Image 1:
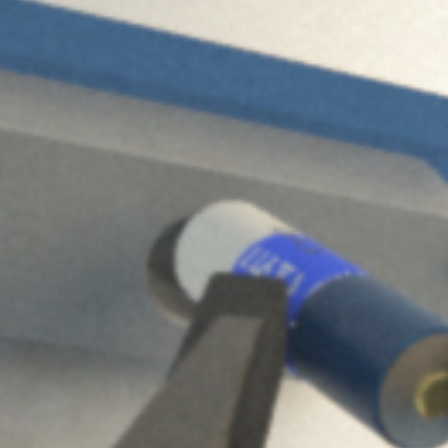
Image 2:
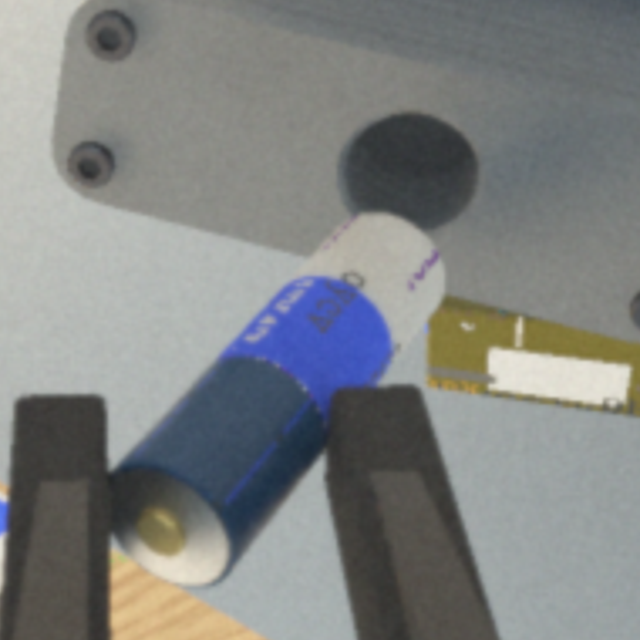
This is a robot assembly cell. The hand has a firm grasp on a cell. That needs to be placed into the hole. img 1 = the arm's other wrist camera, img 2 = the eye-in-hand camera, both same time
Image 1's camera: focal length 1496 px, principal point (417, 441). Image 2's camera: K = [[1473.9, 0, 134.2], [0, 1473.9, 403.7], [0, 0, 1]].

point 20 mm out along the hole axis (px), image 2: (393, 265)
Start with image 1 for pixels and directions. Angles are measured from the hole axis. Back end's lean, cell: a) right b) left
a
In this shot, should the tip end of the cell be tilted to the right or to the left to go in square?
It should be tilted to the right.
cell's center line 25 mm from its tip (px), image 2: (288, 383)
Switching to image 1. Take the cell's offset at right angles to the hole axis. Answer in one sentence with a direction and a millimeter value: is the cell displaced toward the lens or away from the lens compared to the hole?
It is displaced 5.2 mm toward the lens.
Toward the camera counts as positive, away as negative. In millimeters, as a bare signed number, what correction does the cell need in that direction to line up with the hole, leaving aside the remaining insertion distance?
-5.2
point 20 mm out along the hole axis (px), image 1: (224, 323)
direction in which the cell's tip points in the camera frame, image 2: [0.52, -0.53, 0.67]
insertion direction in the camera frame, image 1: [-0.24, -0.43, 0.87]
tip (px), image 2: (386, 268)
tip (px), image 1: (225, 253)
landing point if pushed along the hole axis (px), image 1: (215, 229)
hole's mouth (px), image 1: (205, 271)
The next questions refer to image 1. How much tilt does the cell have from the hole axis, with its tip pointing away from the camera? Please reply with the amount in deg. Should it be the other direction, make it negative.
-6.0
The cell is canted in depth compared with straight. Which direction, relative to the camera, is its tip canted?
Toward the camera
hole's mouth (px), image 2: (410, 177)
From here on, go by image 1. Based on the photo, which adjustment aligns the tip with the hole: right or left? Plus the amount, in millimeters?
3.4 mm left
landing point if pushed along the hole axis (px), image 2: (395, 222)
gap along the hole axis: 10.8 mm
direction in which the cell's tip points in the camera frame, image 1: [-0.53, -0.39, 0.76]
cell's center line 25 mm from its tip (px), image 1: (317, 315)
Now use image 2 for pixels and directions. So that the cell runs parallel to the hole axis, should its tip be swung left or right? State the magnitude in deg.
17.6° left
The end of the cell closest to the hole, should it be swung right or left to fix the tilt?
It should be swung left.
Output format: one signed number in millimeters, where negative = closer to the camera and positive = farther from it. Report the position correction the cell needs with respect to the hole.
-6.1
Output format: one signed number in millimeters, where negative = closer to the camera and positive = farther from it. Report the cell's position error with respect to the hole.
6.1
